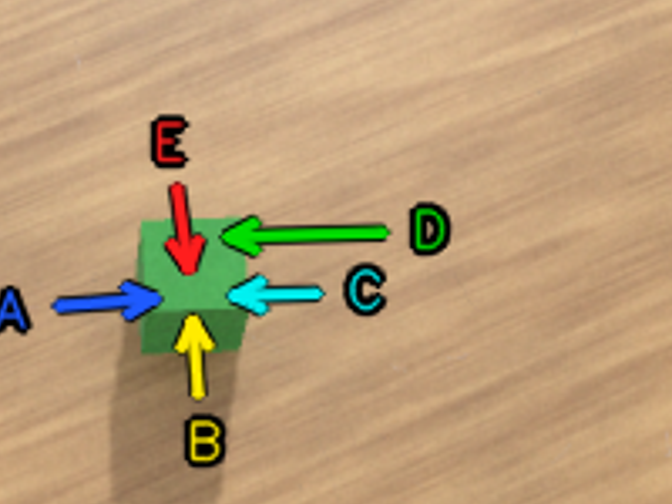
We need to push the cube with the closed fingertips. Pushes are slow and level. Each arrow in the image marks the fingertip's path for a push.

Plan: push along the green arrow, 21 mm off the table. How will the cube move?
It slides, and turns counterclockwise by about 25° (seen from above).
